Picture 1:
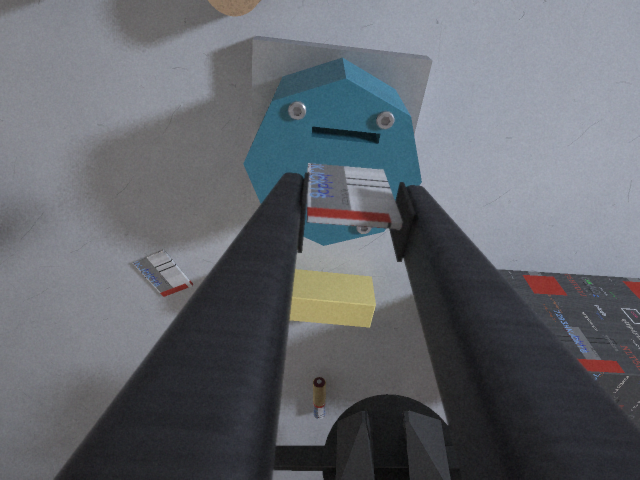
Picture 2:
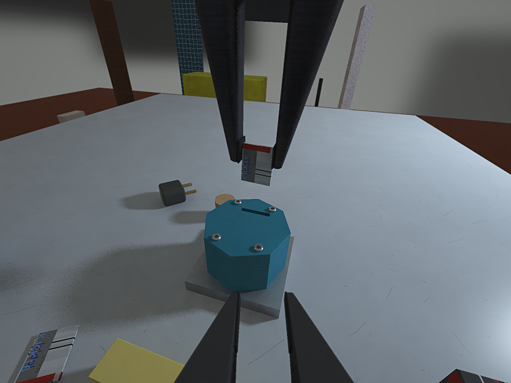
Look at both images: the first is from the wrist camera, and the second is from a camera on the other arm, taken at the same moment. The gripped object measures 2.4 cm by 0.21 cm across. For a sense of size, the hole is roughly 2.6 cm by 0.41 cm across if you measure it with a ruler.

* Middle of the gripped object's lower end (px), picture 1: [345, 169]
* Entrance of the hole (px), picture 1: [345, 135]
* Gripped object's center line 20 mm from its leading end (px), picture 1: [350, 199]
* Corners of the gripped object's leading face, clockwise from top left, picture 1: [308, 162], [383, 169], [382, 175], [307, 168]
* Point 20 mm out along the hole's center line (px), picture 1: [348, 155]
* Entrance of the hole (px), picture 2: [255, 212]
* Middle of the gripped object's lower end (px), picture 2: [255, 182]
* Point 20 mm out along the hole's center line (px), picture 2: [256, 193]
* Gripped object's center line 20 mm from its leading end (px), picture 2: [257, 160]
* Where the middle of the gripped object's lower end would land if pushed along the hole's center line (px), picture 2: [253, 212]
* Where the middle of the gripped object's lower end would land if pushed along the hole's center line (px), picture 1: [342, 136]

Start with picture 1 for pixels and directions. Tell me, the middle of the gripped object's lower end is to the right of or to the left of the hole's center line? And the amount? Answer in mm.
1.2 mm left

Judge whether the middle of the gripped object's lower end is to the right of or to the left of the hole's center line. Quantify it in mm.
1.2 mm left
